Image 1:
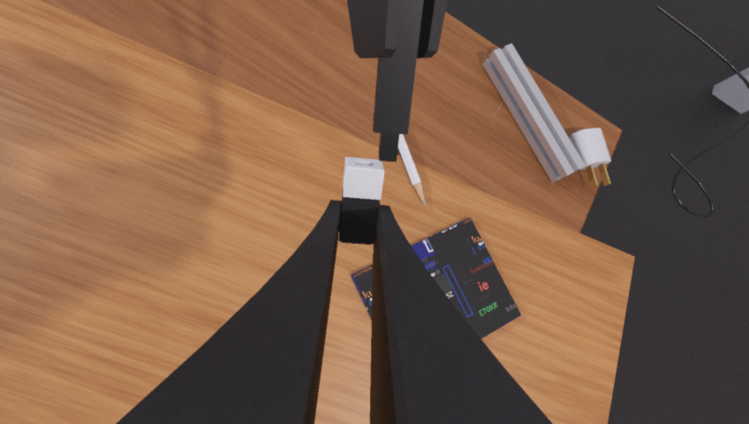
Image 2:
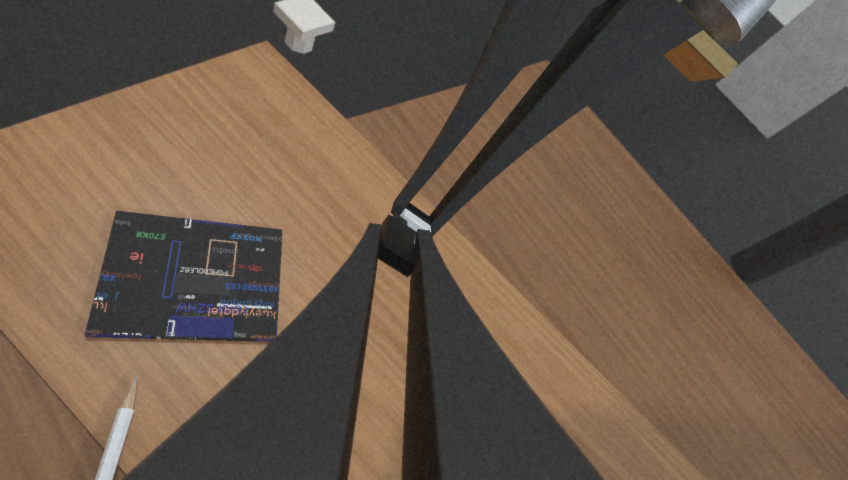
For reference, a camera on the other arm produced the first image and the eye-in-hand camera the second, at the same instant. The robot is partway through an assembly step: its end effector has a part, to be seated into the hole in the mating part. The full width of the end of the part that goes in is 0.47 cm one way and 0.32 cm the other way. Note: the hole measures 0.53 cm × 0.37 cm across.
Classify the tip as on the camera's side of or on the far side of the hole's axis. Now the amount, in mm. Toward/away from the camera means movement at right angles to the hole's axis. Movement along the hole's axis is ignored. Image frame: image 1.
1.4 mm to the camera's side
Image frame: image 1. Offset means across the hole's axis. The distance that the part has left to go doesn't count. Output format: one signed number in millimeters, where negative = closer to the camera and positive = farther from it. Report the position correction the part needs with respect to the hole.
1.4
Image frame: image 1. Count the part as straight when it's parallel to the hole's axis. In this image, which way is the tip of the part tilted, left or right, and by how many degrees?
Right, 2 degrees
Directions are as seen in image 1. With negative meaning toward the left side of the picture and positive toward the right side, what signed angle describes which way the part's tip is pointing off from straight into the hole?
+2°
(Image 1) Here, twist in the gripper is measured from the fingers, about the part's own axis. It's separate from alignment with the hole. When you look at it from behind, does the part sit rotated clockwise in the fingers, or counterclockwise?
clockwise
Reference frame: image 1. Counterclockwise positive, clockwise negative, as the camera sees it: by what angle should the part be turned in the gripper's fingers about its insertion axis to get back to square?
27°
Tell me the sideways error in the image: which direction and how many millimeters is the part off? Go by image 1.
Right, 6.1 mm
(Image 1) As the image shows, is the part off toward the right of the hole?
Yes
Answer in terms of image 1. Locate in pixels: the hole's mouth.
(364, 163)
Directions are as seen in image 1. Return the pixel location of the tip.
(387, 159)
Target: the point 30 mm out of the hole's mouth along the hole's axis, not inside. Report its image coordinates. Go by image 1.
(377, 48)
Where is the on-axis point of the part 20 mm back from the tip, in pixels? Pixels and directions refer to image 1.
(394, 84)
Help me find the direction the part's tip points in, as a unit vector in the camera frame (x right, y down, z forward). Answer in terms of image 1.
[-0.08, 0.90, 0.43]
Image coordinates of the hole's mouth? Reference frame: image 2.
(409, 234)
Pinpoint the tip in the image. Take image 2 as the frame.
(398, 220)
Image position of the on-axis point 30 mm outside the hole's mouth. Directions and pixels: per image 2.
(407, 263)
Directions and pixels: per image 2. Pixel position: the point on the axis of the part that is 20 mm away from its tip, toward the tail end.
(397, 238)
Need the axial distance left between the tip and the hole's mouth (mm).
2.3
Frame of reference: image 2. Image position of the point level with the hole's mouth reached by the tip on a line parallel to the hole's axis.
(398, 218)
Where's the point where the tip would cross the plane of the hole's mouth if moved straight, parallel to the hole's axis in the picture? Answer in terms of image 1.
(386, 167)
